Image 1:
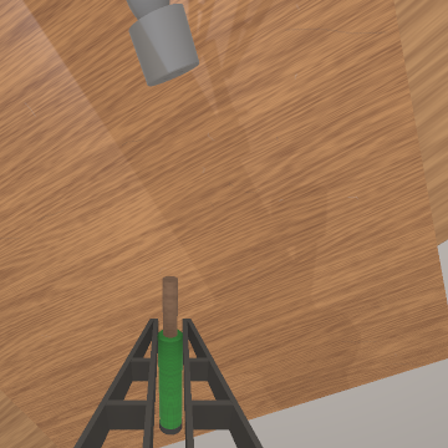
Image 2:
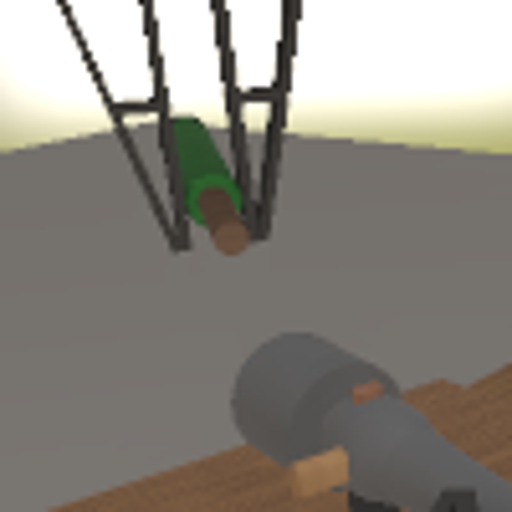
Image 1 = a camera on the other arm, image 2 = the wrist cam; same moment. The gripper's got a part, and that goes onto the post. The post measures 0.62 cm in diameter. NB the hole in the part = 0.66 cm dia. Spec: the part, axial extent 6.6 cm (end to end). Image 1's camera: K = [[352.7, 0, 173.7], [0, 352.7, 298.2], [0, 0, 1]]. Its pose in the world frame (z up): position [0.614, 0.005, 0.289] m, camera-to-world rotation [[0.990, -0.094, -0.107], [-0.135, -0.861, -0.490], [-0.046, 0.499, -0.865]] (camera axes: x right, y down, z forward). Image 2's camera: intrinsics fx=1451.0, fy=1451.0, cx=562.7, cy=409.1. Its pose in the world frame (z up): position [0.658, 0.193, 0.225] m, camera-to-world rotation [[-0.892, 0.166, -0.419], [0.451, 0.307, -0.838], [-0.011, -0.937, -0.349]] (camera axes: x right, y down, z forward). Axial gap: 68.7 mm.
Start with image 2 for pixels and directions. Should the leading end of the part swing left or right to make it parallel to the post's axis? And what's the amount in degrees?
19° right

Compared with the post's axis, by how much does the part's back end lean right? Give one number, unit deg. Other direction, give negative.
+19

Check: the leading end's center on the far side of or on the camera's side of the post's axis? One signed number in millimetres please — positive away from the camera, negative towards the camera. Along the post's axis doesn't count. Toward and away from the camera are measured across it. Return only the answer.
+1
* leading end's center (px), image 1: (173, 75)
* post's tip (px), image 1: (169, 279)
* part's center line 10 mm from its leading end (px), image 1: (162, 38)
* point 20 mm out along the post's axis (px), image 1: (169, 229)
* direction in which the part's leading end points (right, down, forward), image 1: [0.35, 0.84, 0.41]
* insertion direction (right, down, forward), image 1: [0.00, 0.89, 0.45]
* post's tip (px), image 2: (231, 239)
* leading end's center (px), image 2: (288, 393)
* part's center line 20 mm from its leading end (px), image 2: (368, 440)
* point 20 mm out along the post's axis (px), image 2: (247, 273)
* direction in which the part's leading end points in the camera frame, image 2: [-0.64, -0.31, 0.71]
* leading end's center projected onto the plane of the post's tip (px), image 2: (224, 248)
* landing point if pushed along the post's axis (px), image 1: (173, 277)
